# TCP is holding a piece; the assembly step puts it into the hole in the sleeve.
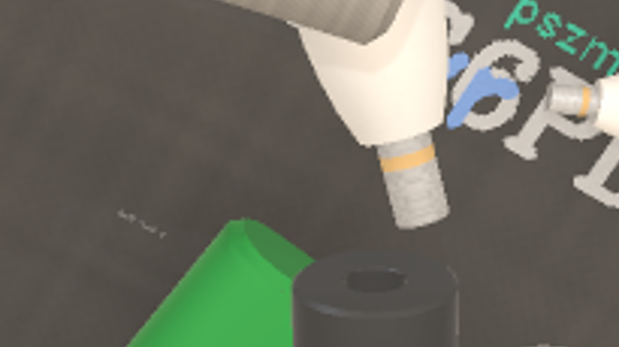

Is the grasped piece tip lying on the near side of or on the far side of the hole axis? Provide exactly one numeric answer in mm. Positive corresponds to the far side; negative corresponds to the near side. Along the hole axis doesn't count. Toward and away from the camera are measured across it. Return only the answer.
+3
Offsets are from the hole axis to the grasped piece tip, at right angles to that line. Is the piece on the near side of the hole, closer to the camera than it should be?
No
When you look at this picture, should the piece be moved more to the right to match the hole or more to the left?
left
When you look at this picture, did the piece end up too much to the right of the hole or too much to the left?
right
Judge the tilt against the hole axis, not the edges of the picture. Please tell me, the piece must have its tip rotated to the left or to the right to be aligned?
To the left.
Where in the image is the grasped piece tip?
[423, 219]
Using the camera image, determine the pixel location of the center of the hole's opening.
[374, 279]
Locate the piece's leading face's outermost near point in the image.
[422, 225]
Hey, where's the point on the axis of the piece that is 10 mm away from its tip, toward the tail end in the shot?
[391, 95]
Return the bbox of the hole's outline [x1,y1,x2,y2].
[344, 267, 405, 292]
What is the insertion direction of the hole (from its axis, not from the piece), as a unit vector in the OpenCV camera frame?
[0.04, 0.86, 0.50]
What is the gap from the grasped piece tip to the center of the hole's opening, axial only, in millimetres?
4 mm
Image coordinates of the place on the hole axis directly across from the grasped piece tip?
[374, 234]
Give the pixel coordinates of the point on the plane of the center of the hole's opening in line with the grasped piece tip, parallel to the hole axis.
[422, 264]
